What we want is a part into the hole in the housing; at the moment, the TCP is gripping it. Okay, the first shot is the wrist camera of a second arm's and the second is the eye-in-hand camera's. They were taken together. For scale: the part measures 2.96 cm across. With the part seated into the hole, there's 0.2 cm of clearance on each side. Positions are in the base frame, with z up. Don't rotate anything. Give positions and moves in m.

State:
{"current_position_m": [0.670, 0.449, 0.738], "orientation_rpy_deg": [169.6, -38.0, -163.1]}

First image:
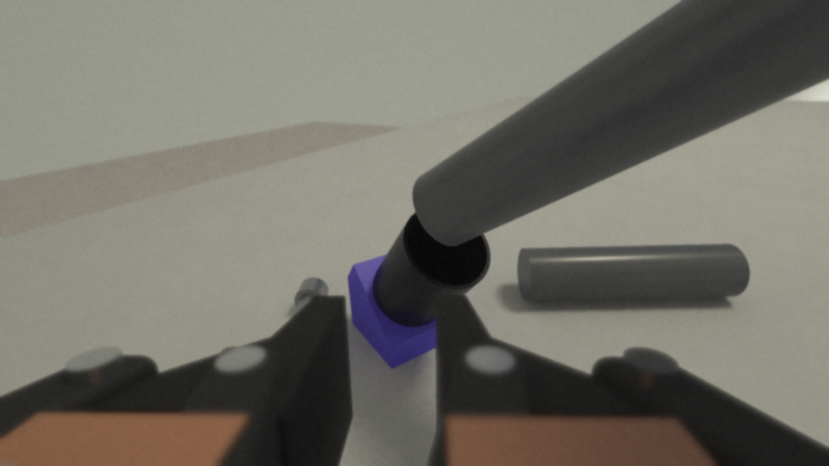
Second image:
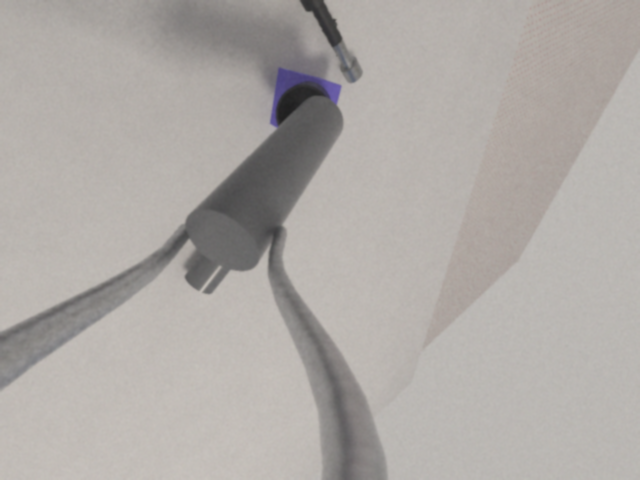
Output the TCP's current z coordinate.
0.738

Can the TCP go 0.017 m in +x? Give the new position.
[0.687, 0.449, 0.738]
